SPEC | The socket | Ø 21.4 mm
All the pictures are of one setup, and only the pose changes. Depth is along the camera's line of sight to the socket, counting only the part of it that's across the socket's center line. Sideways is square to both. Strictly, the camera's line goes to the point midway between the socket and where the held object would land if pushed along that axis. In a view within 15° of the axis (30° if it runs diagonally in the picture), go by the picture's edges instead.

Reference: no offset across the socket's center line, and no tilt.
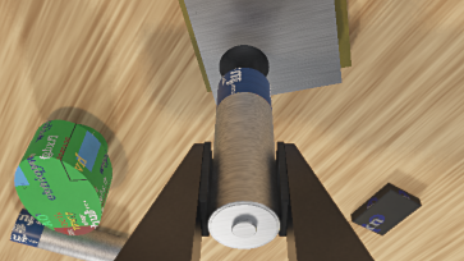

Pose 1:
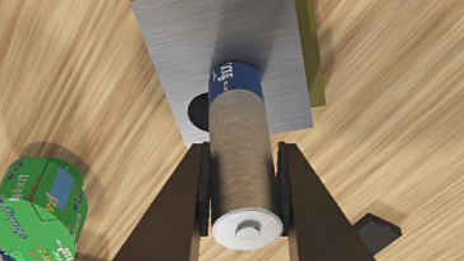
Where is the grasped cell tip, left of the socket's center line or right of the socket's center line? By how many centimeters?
0.8 cm right
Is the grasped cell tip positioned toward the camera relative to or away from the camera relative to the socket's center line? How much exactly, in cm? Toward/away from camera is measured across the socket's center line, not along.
1.6 cm toward
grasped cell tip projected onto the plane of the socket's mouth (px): [234, 82]
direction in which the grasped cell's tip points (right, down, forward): [-0.07, -0.70, 0.71]

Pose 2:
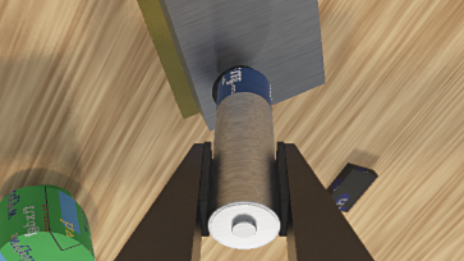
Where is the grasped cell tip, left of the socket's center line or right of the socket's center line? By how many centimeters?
0.2 cm right
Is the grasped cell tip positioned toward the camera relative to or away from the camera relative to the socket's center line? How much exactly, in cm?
0.3 cm toward
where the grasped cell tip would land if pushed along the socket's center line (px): [237, 79]
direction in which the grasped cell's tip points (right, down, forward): [0.00, -0.65, 0.76]

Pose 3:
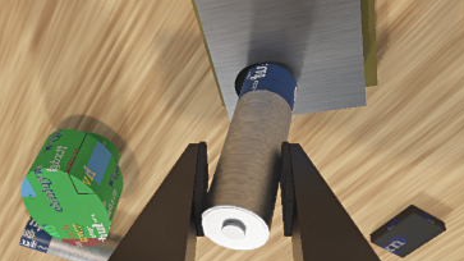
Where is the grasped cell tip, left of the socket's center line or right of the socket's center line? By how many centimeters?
0.4 cm right
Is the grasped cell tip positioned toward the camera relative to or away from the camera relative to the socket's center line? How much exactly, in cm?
0.1 cm toward
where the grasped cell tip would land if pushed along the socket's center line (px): [270, 83]
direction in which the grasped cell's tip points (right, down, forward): [0.19, -0.69, 0.70]

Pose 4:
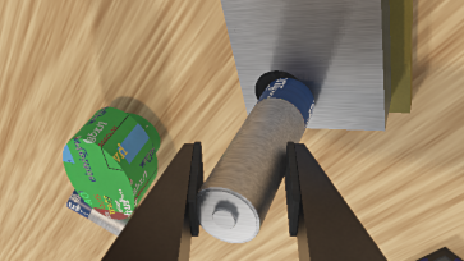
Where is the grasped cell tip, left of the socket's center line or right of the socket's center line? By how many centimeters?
0.4 cm right
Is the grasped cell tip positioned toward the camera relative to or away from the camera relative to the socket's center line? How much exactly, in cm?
0.1 cm away
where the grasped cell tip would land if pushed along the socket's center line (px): [289, 100]
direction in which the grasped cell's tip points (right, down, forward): [0.33, -0.55, 0.77]
